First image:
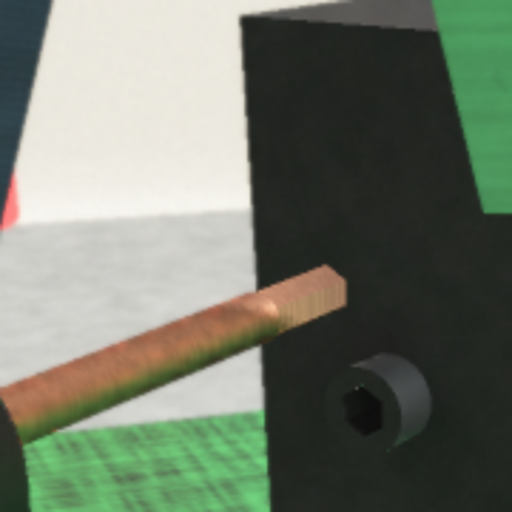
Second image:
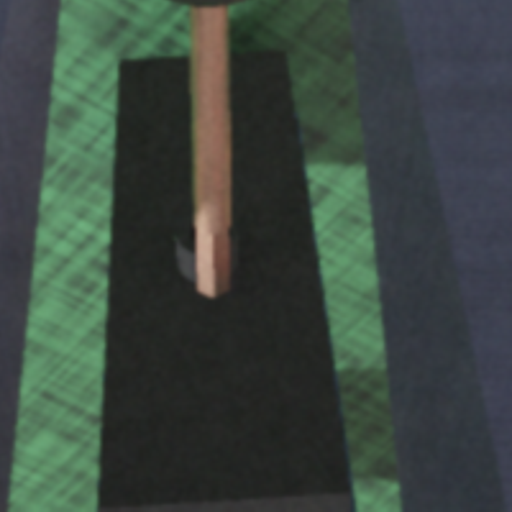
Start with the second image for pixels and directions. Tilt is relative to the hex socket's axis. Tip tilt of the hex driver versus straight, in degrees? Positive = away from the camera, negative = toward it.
-2°
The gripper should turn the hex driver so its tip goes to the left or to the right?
So the tip goes to the right.
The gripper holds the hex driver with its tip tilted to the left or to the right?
The tip is tilted to the left.
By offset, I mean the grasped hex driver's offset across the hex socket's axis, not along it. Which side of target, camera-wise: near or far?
Near.
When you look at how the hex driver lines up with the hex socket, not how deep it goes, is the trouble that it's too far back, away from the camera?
No
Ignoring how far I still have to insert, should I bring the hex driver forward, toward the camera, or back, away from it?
I should bring it back.
